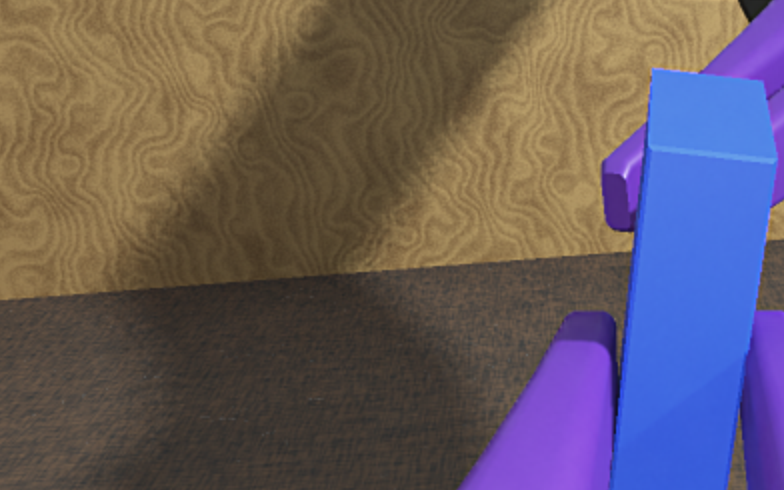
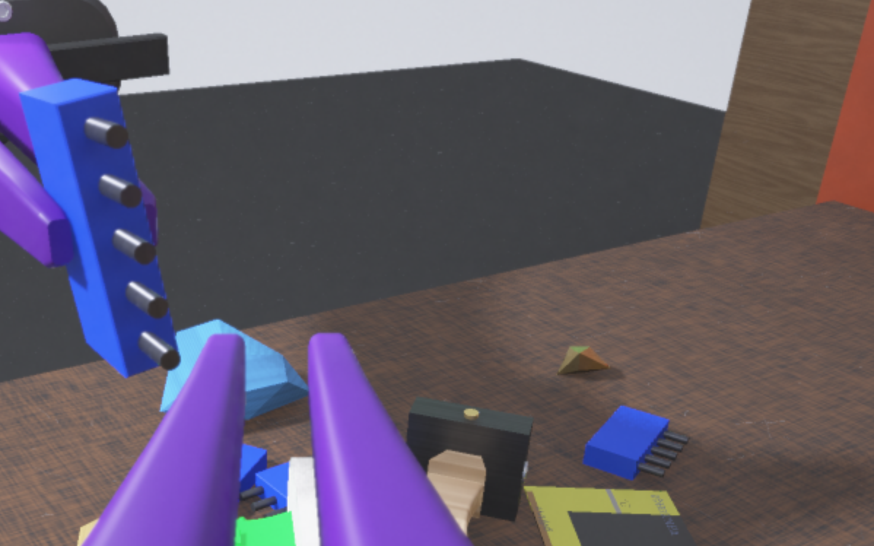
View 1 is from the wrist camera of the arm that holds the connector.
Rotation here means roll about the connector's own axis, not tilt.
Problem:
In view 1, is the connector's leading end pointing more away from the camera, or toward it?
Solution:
away
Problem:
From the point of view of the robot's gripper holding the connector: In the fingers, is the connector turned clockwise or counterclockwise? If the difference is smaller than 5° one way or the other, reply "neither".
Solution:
clockwise
